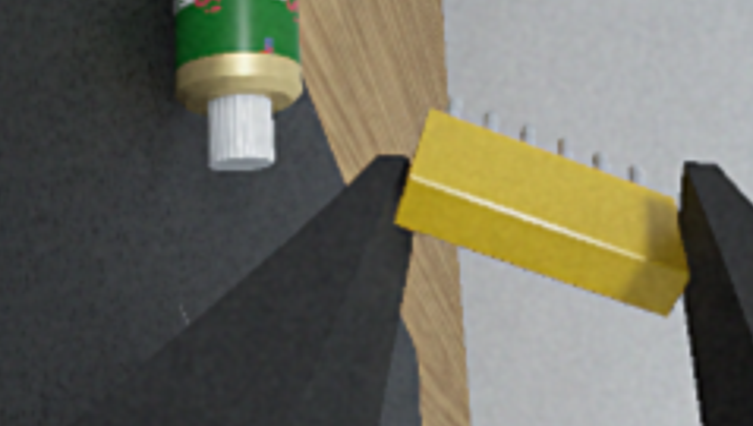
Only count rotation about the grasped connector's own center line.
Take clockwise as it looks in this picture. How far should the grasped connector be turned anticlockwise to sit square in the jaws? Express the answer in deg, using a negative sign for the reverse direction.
+20.6
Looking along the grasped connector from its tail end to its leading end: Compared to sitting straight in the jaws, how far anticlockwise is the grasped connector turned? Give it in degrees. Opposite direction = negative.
-20.6
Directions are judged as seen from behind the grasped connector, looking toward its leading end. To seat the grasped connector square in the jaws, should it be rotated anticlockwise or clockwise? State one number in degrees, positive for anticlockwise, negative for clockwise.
+20.6
